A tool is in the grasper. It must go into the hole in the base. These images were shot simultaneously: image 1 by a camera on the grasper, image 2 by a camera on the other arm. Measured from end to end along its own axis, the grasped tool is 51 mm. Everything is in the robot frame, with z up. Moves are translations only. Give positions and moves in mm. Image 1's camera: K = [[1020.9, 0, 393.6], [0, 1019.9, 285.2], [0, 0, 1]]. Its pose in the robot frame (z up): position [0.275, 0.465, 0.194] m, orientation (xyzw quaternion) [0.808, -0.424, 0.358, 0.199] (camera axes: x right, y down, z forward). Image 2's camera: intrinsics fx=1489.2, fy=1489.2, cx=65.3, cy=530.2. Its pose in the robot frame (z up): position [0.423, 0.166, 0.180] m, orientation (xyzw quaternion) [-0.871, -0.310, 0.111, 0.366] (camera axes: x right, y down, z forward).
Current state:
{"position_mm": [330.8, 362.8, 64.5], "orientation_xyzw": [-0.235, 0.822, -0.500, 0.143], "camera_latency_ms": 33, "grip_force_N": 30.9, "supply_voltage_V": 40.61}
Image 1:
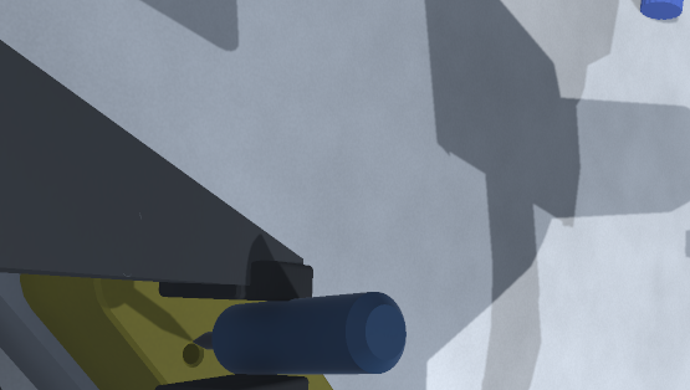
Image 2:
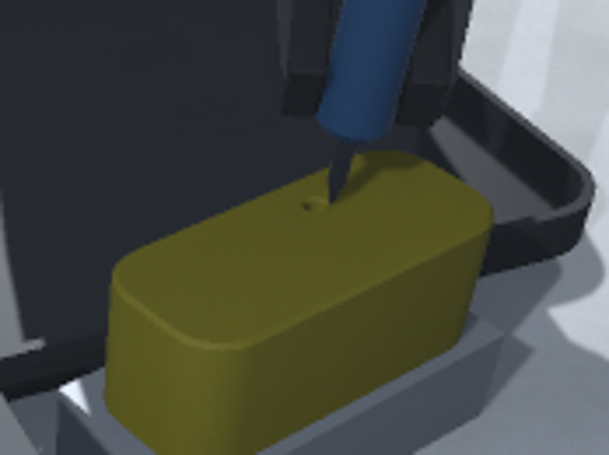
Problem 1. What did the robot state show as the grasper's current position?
[330.8, 362.8, 64.5]
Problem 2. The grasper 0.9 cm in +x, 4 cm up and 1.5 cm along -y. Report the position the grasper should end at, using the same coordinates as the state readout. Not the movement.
[339.8, 347.8, 104.5]
